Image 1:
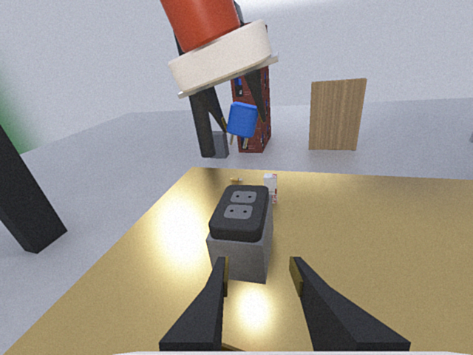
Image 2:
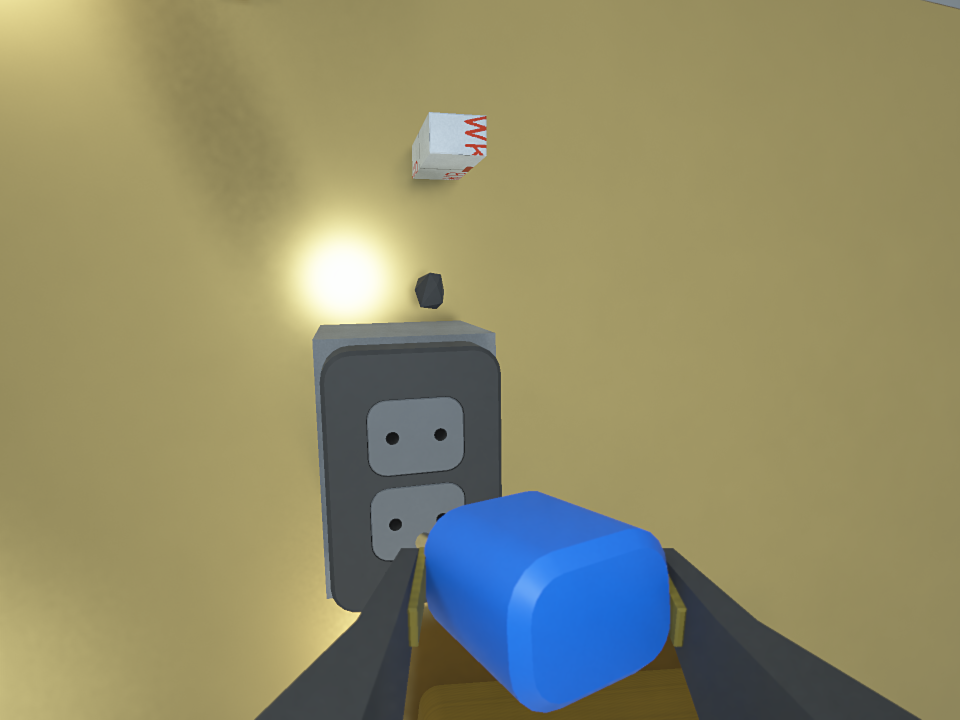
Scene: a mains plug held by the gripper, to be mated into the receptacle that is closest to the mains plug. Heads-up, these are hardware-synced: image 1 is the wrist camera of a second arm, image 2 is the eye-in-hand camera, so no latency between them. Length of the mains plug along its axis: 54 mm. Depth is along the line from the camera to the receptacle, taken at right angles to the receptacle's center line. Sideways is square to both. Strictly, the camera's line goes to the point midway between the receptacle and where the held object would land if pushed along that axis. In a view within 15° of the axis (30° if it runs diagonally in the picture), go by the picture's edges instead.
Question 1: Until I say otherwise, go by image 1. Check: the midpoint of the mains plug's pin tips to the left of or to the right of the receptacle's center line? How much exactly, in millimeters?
0 mm
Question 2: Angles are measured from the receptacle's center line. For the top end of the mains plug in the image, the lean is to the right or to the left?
right
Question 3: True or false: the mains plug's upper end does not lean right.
false
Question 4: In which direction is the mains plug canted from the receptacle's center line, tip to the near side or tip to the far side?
Near side
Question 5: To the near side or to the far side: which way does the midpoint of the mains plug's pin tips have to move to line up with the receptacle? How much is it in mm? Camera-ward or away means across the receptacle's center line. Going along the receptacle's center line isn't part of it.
Far side, 2 mm
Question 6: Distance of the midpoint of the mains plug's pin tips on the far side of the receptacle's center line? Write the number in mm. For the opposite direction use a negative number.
-2
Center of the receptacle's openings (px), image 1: [243, 196]
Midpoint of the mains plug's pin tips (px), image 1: [237, 146]
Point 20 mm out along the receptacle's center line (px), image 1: [242, 185]
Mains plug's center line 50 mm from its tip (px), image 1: [245, 108]
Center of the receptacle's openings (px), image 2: [416, 436]
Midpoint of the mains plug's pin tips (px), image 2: [457, 532]
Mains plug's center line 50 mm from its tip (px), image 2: [590, 611]
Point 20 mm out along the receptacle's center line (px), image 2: [423, 451]
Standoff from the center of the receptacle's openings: 82 mm
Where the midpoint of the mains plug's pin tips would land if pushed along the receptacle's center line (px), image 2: [416, 440]
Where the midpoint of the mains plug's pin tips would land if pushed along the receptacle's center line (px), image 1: [243, 197]
